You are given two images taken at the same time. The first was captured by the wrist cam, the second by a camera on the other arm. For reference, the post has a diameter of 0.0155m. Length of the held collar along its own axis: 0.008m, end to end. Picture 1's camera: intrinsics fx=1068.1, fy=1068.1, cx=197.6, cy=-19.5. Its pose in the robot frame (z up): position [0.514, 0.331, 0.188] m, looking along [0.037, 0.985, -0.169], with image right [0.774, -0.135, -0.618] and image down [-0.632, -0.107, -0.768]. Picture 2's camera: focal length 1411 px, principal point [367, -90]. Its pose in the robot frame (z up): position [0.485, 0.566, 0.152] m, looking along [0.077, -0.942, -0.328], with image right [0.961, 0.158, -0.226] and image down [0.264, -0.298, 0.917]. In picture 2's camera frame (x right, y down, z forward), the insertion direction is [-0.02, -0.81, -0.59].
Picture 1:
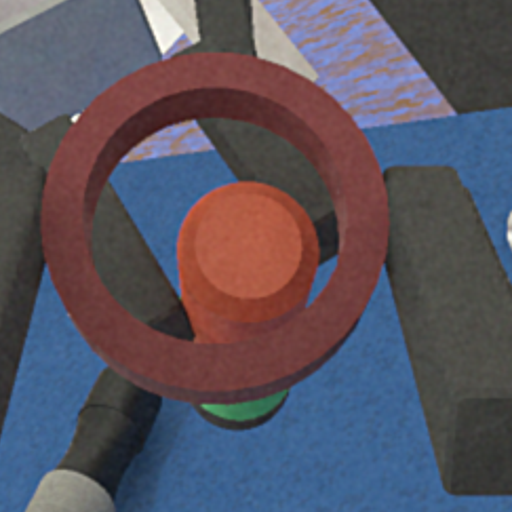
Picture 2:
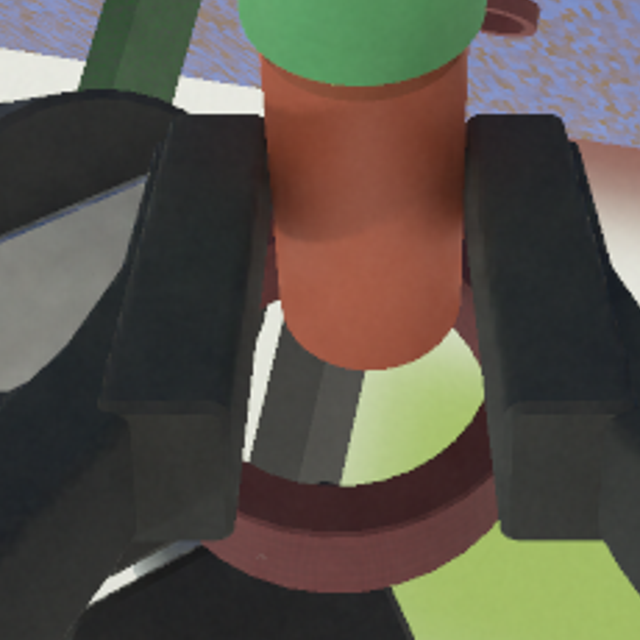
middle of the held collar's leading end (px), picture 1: [215, 232]
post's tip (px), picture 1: [248, 244]
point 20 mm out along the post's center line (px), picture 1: [254, 180]
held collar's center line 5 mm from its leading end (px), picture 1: [214, 217]
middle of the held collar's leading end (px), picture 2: [339, 346]
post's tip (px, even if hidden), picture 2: [370, 308]
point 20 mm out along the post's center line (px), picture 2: [374, 443]
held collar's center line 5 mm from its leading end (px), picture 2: [341, 381]
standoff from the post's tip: 1.9 mm
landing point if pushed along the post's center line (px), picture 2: [339, 332]
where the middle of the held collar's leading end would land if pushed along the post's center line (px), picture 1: [215, 238]
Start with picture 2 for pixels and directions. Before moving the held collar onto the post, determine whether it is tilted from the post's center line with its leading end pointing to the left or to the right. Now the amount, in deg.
0.4° right
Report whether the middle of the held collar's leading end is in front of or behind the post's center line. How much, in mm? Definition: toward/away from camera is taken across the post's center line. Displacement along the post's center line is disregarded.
2.3 mm in front
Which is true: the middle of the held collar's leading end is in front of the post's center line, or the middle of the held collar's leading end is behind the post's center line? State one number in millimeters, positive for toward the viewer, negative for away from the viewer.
2.3
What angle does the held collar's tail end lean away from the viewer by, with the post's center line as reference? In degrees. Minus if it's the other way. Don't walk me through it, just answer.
-0.3
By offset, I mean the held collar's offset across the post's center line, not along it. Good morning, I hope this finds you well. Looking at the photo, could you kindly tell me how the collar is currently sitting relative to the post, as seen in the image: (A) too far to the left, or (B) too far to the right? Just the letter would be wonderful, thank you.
A
